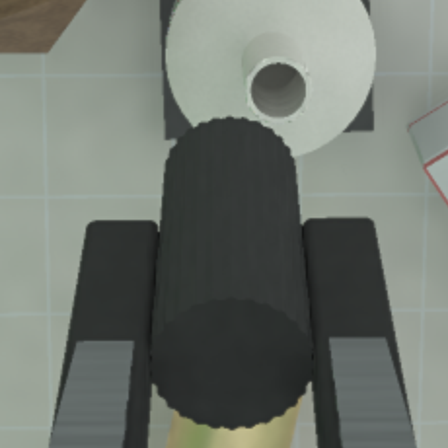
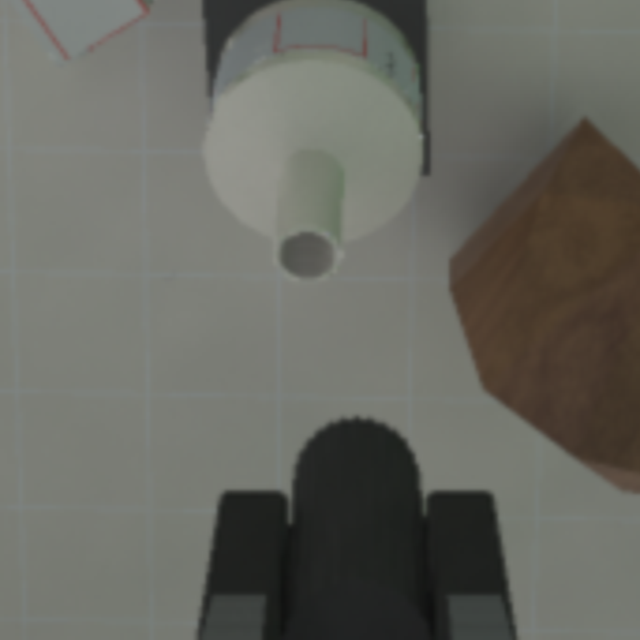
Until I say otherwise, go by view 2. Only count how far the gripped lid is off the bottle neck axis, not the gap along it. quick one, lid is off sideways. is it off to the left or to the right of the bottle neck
to the right

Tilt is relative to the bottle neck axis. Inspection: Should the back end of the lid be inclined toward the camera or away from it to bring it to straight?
The back end should be inclined 17° away from the camera.
